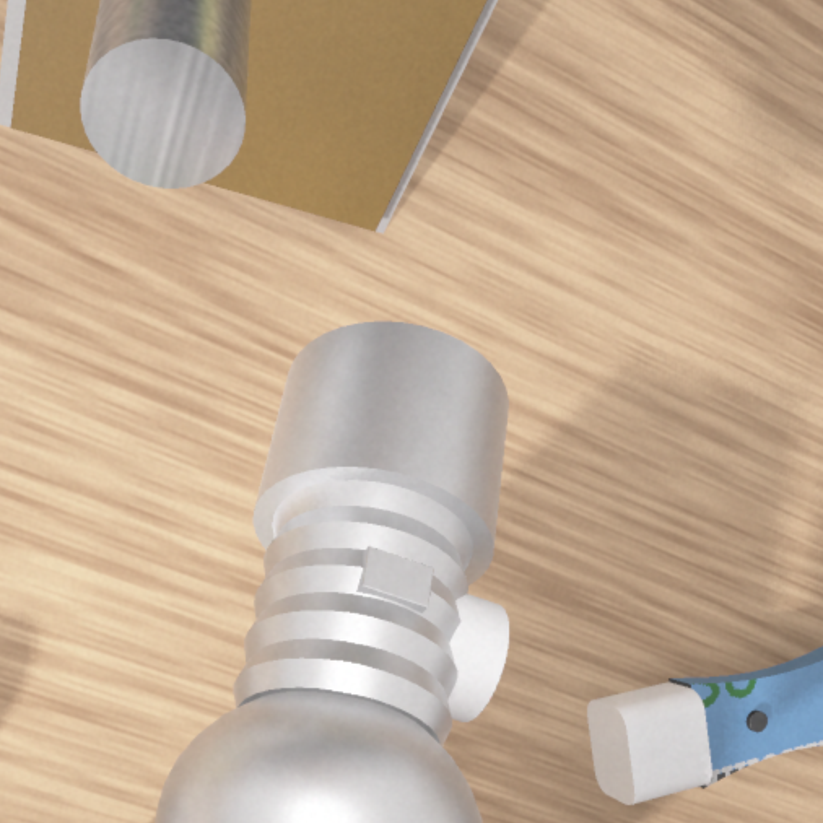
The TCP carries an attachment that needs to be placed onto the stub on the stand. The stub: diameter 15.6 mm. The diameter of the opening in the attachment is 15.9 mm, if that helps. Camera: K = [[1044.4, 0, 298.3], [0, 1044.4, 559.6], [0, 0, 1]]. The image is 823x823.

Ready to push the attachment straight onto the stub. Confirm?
Not yet. Tilt the attachment's tail end 10.5° right and 3.8° closer to the camera, pivoting on its leading end. Move the attachment 24 mm left and 25 mm closer to the camera. Then slide it straight on.
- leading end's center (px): [396, 399]
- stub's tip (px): [163, 118]
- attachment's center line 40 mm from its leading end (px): [335, 743]
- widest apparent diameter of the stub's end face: 168 px
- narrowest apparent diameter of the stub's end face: 146 px
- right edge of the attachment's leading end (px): [507, 416]
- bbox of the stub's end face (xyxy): [80, 38, 244, 188]
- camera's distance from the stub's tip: 10.8 cm
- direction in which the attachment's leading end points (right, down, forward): [0.18, -0.84, 0.50]
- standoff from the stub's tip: 12 mm
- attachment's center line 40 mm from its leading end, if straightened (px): [420, 739]
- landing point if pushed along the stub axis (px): [390, 320]
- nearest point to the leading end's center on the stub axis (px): [153, 200]
